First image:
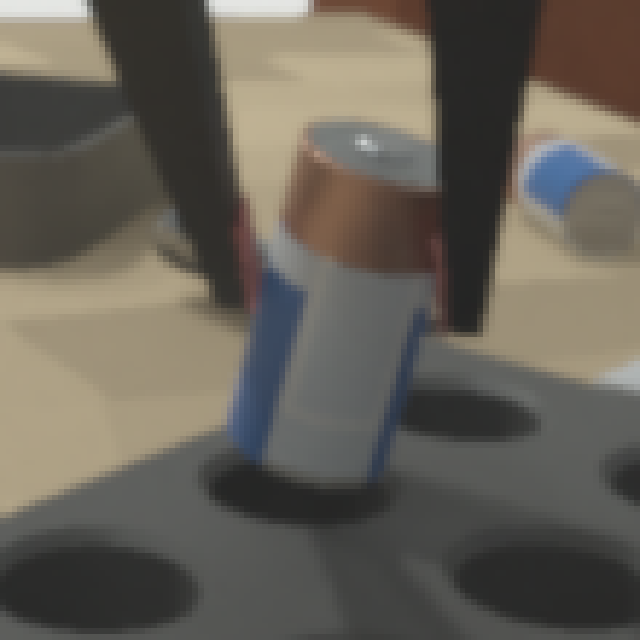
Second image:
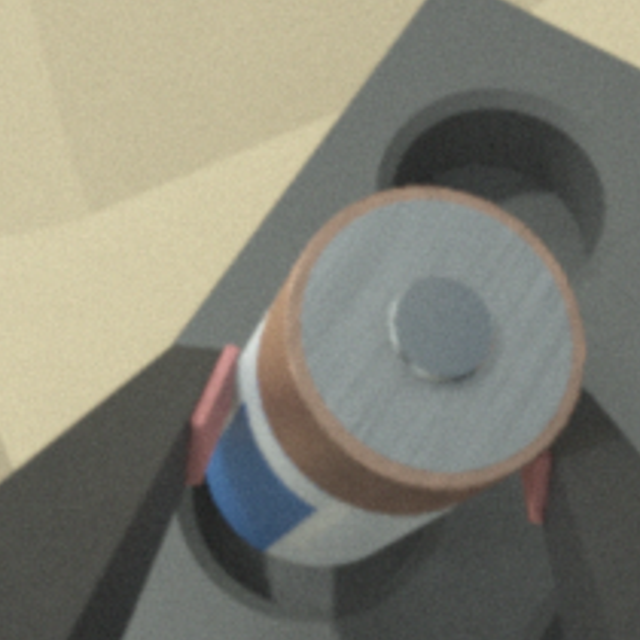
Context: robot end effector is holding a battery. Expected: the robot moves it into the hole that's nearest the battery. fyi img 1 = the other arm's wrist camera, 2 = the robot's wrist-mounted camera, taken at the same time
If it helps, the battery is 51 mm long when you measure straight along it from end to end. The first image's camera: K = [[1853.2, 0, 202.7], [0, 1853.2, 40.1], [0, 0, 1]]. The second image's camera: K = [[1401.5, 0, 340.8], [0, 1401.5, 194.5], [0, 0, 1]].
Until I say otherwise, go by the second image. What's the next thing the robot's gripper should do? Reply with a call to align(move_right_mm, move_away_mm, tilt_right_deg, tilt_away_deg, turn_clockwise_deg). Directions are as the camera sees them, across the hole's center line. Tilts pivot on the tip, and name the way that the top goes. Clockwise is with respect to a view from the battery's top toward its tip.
align(-0.5, -1.7, -12, 6, 0)
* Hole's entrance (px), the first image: [299, 481]
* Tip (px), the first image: [305, 441]
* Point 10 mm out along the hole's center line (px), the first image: [302, 421]
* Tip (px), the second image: [315, 451]
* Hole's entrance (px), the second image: [311, 481]
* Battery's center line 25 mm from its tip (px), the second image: [367, 401]
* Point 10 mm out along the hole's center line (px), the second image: [311, 455]
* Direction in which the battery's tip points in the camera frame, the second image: [-0.22, 0.37, 0.90]
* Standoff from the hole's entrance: 5.9 mm
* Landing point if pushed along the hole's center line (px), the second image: [315, 466]
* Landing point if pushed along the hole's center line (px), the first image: [303, 477]
